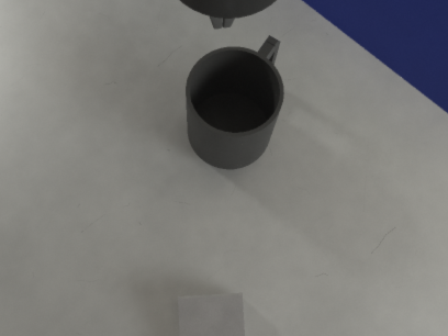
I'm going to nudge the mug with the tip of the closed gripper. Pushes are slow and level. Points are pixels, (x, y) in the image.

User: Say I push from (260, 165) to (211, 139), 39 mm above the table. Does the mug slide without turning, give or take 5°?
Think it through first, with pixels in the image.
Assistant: In the image, it goes mostly left.
The center of mass is at (234, 109).
The push's line passes below the center of mass.
Pushing left, below the center of mass, turns it clockwise.
Answer: No.
